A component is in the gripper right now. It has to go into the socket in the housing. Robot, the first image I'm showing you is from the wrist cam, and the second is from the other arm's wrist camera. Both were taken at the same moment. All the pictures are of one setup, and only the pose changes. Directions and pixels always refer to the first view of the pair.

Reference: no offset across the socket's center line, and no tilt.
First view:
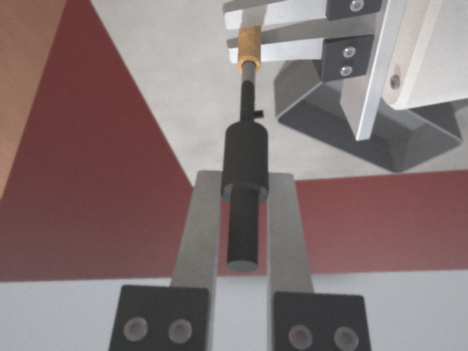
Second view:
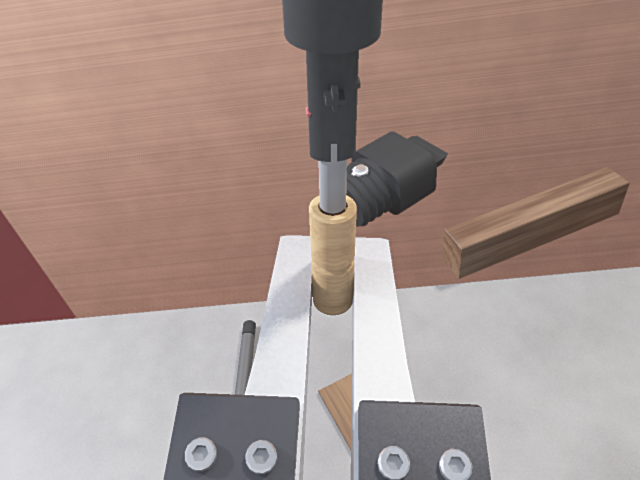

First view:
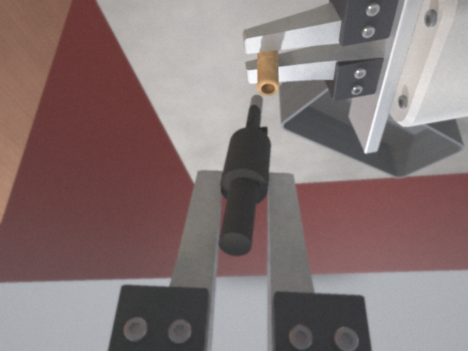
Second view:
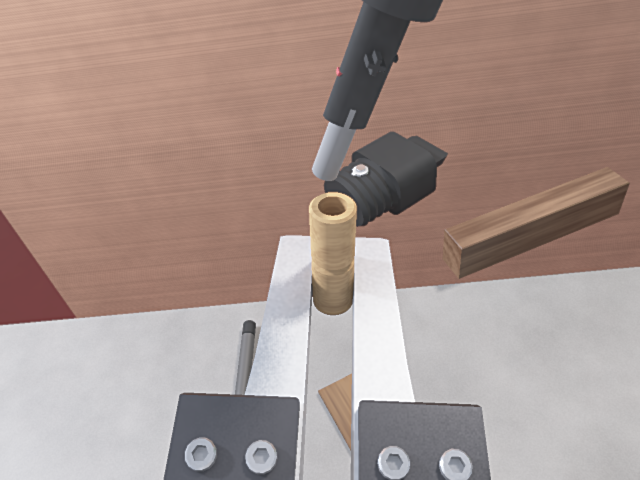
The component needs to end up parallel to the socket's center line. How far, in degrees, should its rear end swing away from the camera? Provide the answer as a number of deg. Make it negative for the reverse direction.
+18
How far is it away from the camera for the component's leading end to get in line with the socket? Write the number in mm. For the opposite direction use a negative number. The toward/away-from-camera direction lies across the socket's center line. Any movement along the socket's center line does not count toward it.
-1.6
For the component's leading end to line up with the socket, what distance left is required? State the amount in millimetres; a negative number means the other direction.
-3.6
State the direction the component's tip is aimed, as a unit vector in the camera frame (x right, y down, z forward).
[0.12, -0.60, 0.79]

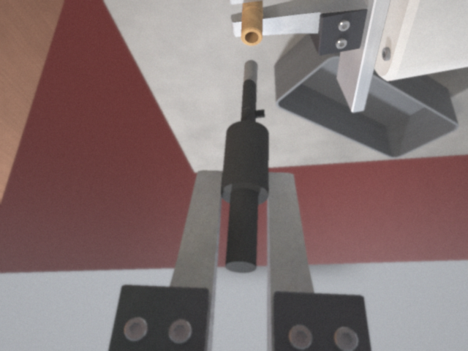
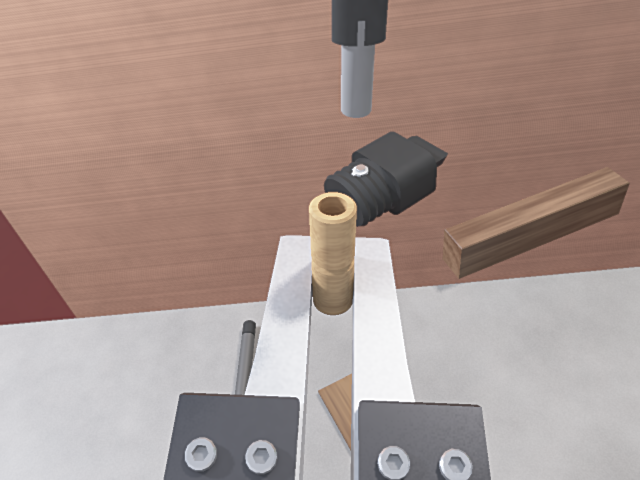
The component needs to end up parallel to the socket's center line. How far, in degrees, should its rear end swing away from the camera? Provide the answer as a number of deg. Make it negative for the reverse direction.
0
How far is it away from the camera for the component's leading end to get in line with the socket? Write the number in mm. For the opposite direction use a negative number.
+3.2
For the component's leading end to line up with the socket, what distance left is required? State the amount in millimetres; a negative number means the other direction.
+0.1
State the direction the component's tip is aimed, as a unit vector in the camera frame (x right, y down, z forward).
[0.06, -0.83, 0.56]
